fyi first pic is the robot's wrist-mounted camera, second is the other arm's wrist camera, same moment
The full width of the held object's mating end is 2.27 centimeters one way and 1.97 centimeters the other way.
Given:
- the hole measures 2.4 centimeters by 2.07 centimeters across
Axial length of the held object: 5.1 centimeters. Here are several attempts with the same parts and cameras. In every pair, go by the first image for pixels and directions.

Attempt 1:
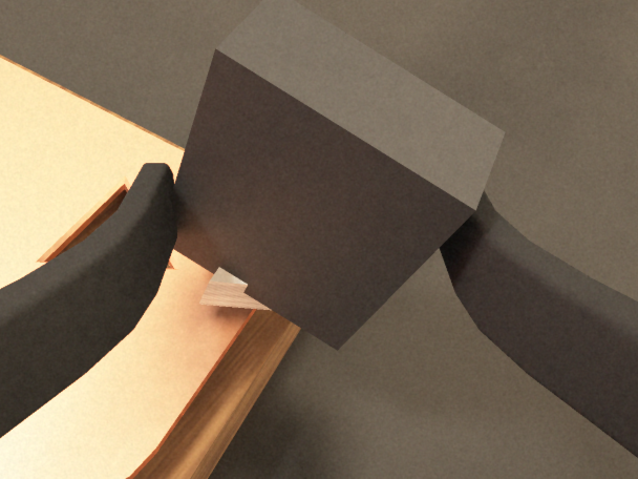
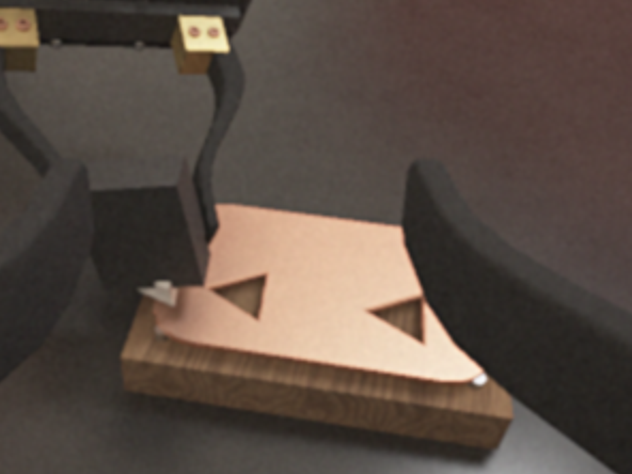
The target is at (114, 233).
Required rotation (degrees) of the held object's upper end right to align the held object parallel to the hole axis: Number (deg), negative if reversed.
-10
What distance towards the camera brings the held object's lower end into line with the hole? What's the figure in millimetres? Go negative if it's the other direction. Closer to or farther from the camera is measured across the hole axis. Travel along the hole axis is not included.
-11.9
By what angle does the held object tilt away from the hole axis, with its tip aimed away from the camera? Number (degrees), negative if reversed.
5
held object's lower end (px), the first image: (258, 279)
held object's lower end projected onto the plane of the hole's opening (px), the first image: (256, 286)

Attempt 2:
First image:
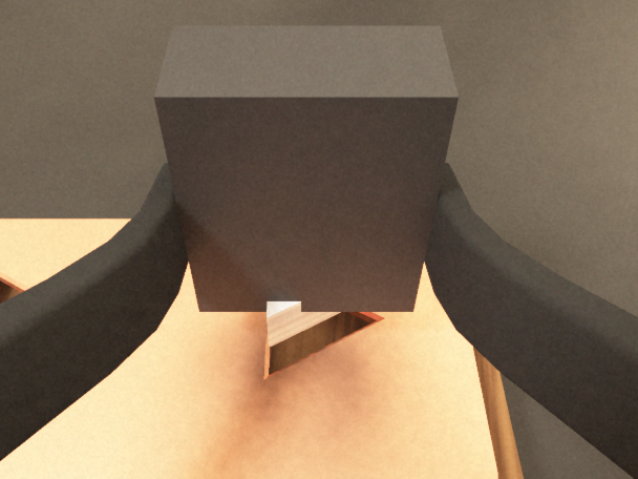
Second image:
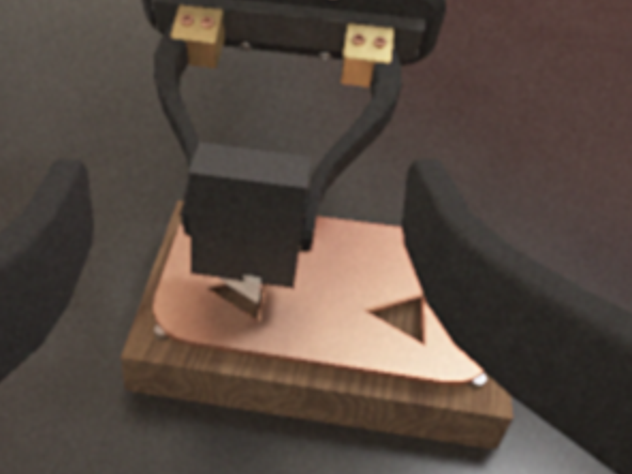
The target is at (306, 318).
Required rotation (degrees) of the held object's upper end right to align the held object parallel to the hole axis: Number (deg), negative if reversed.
0
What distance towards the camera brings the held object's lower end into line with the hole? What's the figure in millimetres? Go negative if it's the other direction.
0.0
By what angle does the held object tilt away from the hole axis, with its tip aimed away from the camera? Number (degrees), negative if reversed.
0
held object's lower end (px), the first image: (306, 296)
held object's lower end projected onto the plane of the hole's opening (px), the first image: (306, 318)

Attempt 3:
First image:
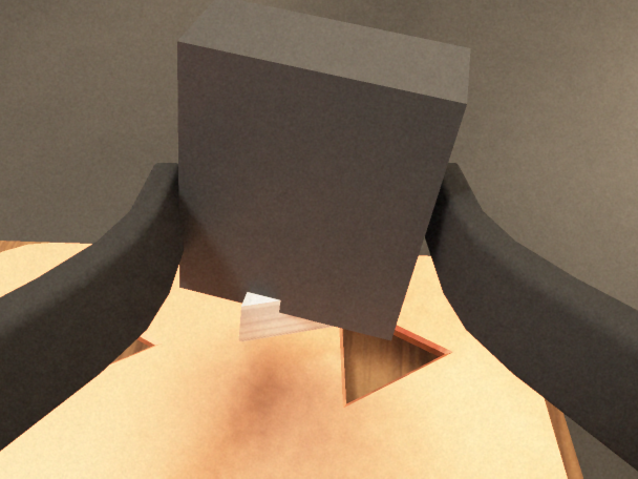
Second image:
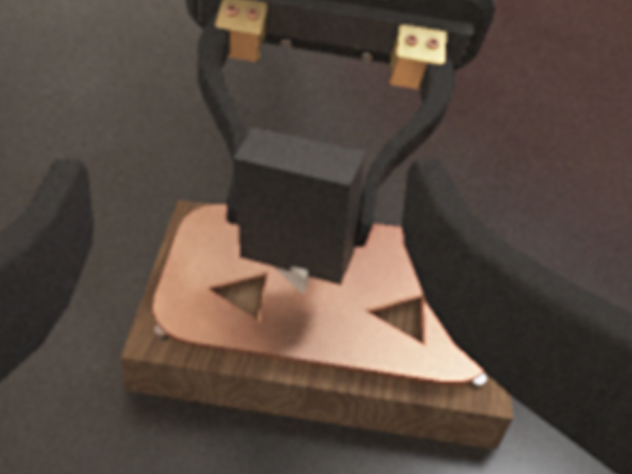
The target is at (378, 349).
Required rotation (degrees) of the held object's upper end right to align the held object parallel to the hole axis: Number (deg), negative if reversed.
-3
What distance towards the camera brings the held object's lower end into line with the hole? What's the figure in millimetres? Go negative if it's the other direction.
-4.0
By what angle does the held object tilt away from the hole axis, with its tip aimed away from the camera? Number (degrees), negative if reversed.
-4
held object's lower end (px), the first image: (291, 306)
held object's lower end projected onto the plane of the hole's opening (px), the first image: (288, 352)

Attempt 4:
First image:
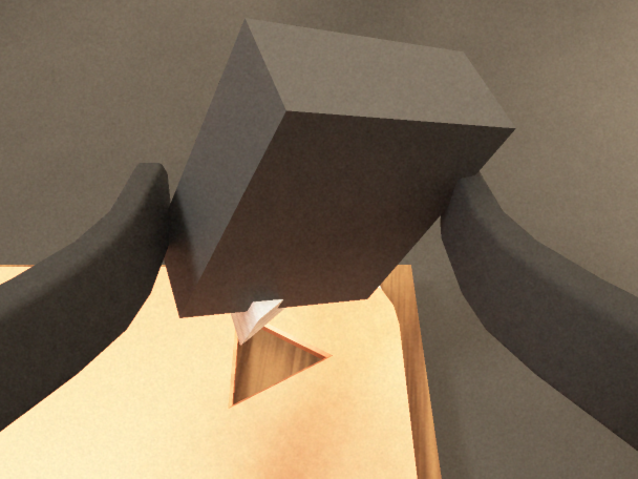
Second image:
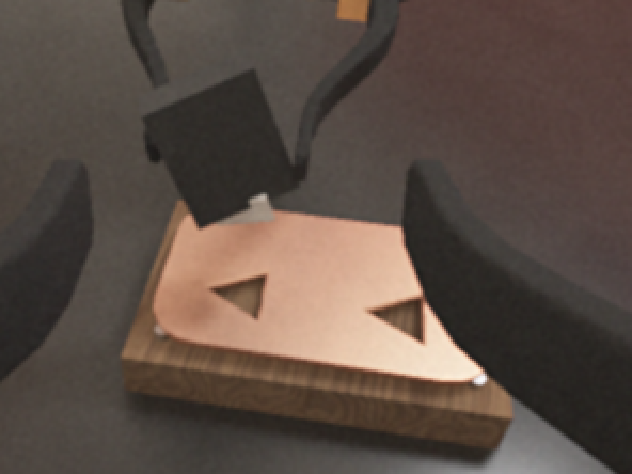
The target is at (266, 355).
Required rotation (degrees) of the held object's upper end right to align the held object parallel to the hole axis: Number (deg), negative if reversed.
-23
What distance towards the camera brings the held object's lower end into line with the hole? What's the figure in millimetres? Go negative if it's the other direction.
-6.5
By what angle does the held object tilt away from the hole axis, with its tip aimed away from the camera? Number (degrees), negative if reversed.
5
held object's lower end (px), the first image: (254, 289)
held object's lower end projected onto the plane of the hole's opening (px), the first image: (263, 381)
